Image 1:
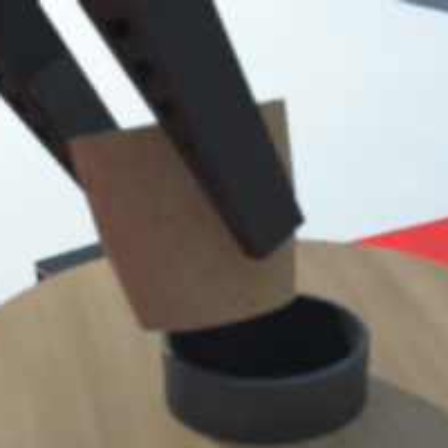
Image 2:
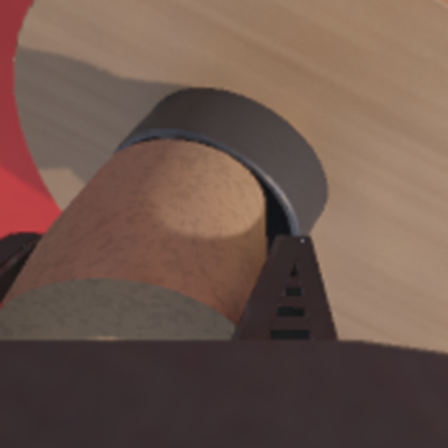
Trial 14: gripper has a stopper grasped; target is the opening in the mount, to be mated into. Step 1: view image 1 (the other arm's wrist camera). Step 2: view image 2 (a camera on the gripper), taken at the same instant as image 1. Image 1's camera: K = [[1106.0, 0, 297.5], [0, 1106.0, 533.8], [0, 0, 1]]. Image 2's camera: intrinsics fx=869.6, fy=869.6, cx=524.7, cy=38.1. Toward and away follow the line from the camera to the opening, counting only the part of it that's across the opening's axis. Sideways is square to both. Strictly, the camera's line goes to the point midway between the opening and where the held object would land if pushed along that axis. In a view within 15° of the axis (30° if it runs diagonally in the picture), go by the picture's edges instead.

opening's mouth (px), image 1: [265, 332]
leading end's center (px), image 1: [217, 309]
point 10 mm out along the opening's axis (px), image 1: [264, 274]
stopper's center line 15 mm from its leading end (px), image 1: [196, 212]
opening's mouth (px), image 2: [203, 210]
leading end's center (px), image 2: [181, 200]
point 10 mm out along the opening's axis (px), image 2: [169, 255]
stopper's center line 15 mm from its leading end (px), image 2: [154, 277]
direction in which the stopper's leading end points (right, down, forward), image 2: [-0.07, -0.57, 0.82]
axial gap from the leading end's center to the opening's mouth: 6 mm
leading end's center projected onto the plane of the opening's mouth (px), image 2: [201, 174]
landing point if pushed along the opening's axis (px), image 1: [218, 343]
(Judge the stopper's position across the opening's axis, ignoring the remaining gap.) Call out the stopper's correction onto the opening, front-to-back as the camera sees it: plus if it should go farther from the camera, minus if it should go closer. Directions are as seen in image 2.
+8 mm
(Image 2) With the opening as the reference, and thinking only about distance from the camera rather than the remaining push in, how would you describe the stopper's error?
Closer to the camera than the target
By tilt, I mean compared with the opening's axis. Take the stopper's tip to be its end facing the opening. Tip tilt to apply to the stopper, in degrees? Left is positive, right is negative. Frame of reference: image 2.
-14°
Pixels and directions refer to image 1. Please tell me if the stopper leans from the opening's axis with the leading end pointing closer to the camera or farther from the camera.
closer
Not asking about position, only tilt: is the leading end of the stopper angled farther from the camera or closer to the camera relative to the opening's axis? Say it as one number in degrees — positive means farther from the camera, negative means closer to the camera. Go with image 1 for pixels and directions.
-14
